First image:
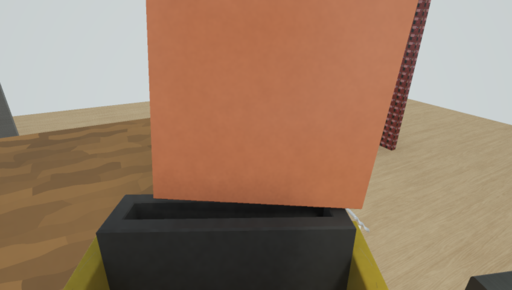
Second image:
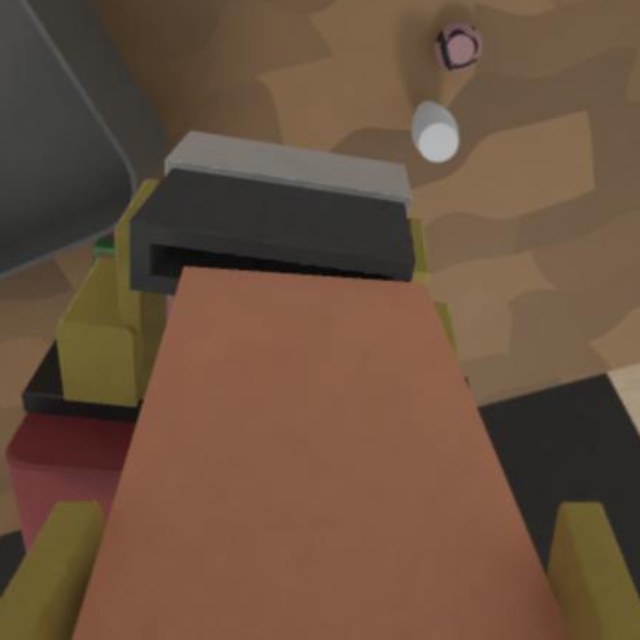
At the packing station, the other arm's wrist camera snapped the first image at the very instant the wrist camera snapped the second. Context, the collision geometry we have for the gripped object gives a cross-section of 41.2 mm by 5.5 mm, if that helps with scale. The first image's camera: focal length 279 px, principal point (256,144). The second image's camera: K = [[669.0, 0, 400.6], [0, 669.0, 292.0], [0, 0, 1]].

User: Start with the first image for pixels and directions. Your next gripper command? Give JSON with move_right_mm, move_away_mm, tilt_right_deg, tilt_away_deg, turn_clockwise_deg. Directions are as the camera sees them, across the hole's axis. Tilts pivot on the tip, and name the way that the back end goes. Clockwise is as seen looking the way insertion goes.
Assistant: {"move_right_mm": -6.3, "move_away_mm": 0.3, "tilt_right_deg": -5, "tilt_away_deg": 0, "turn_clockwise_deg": 1}
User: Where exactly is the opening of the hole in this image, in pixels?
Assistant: (229,208)
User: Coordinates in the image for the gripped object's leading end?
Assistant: (260,197)
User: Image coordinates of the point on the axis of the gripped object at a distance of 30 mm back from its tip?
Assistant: (278,42)
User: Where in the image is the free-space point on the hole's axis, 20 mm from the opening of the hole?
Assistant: (226,116)
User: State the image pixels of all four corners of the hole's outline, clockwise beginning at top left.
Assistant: (134,202), (324,199), (332,216), (123,218)
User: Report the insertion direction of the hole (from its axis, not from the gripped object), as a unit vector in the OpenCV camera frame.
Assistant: [-0.01, 0.93, 0.36]
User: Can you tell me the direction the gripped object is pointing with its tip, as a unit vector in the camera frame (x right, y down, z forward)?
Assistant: [-0.10, 0.93, 0.35]
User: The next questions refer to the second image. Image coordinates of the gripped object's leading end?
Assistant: (307,289)
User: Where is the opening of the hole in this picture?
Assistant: (273,276)
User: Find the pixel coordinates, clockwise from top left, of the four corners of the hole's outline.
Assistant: (151,244), (392,276), (386,305), (150,275)
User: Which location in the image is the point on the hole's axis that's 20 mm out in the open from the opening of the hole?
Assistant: (258,334)
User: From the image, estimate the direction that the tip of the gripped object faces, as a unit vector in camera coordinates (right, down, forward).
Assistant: [-0.15, -0.46, 0.87]
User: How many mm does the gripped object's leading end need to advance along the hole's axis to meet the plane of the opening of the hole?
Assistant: 2.9 mm
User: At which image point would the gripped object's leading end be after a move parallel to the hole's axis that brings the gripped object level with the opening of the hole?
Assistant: (308,281)
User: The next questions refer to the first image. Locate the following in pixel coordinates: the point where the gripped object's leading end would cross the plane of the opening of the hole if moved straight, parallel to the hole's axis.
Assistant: (259,208)
